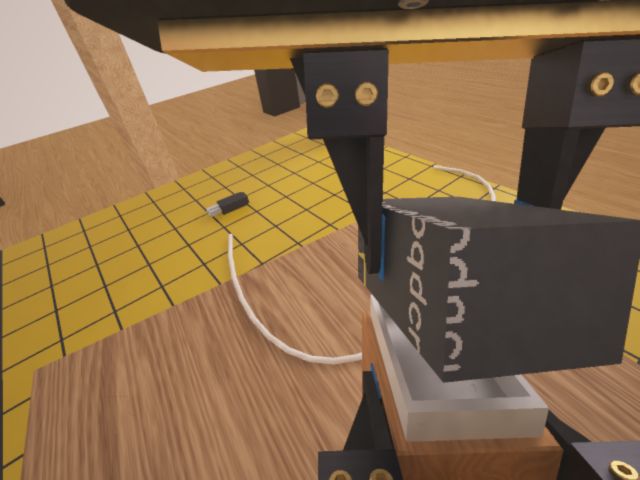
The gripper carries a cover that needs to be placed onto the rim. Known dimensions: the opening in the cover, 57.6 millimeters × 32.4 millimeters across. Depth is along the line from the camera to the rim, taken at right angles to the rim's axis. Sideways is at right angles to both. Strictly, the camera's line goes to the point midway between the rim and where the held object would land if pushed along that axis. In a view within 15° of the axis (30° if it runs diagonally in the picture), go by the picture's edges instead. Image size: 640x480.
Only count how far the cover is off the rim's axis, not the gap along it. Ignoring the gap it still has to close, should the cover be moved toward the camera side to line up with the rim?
No

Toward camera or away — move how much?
7 mm away from the camera.

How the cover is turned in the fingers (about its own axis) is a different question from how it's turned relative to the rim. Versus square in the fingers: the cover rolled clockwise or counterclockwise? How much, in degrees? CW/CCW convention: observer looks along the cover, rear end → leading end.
counterclockwise, 7.7 degrees

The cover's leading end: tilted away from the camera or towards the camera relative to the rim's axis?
towards

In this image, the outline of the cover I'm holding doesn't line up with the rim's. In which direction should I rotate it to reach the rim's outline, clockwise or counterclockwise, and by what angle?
Clockwise, 7.6°.

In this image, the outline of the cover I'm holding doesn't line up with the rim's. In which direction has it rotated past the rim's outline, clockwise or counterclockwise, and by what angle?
Counterclockwise, 7.6°.

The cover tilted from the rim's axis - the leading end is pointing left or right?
right

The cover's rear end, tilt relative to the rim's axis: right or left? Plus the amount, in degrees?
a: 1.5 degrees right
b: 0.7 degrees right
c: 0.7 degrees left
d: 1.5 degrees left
d
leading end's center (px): [450, 308]
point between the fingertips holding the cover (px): [449, 267]
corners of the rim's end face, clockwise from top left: [370, 294], [452, 291], [548, 407], [407, 412]
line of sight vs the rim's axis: 57.0 degrees
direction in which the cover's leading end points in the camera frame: [0.02, 0.98, 0.20]
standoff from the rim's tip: 14 mm
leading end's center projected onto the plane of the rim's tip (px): [446, 352]
